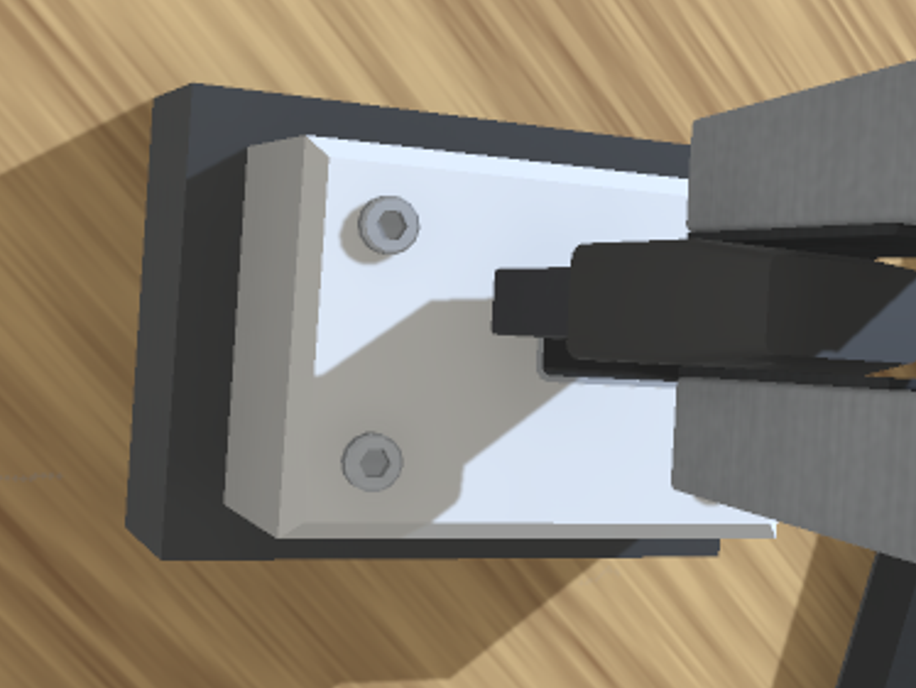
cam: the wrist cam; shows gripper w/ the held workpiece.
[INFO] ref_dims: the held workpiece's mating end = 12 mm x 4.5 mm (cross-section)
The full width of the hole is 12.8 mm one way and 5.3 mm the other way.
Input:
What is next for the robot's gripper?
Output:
Swing the held workpiece's tail end 3° toward the bottom of the picture and 9° toward the viewer, pivoting on its tip. Shift the held workpiece 2.1 mm toward the bottom of the picture and 5.7 mm away from the viewer. Then guide it straight in.
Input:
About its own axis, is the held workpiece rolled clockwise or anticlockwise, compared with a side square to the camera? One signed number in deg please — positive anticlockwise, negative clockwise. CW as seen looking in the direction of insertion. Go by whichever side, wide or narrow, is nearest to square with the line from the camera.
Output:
-3
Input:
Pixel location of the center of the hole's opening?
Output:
(626, 343)
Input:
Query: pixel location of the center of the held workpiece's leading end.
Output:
(566, 307)
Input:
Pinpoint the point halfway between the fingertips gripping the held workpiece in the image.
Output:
(759, 310)
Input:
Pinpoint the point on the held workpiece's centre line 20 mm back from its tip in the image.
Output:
(738, 309)
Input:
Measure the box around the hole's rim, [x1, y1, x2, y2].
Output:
[541, 301, 706, 383]
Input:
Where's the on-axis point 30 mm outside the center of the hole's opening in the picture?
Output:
(841, 371)
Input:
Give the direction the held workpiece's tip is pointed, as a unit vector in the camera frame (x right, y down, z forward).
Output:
[-0.62, -0.03, 0.78]
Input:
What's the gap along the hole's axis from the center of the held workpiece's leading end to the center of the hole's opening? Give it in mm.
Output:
2.0 mm
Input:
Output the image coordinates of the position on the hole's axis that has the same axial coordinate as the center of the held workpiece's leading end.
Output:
(637, 344)
